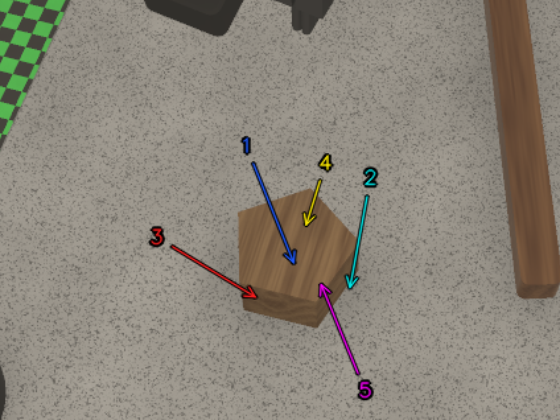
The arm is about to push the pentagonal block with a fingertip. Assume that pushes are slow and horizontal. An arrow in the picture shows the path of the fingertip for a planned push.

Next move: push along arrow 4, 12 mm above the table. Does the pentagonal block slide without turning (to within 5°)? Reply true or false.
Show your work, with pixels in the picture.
The push goes from (320, 180) to (306, 224).
In the picture, it goes mostly down.
The center of mass is at (293, 259). Projected to the push's height, it's at (294, 264).
The push's line passes through the center of mass.
Pushing down, through the center of mass, slides it with almost no turn.
Answer: true
